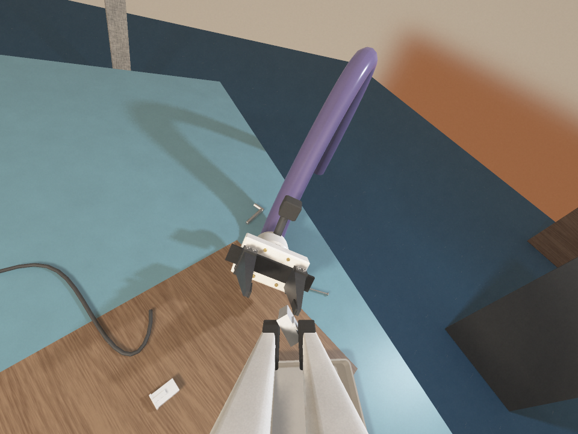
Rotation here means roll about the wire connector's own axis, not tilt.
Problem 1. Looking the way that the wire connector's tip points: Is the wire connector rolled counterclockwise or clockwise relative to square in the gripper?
counterclockwise
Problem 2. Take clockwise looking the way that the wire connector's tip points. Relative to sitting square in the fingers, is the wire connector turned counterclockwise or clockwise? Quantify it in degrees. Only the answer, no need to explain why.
30° counterclockwise
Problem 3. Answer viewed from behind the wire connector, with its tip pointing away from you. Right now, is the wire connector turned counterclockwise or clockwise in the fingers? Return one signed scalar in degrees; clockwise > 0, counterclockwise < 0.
-30
